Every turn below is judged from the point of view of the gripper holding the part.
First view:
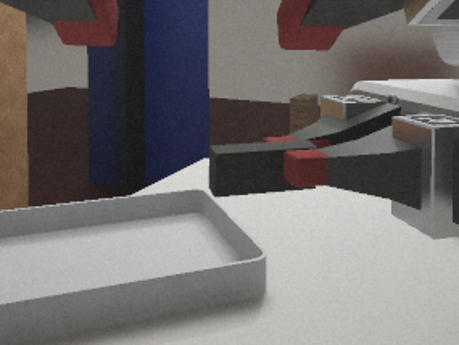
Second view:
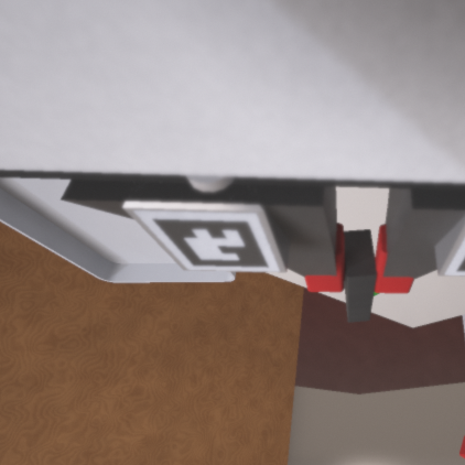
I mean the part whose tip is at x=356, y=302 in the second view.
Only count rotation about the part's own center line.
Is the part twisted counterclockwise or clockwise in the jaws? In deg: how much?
7° counterclockwise
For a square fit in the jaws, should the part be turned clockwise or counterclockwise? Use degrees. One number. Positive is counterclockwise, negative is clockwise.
-7
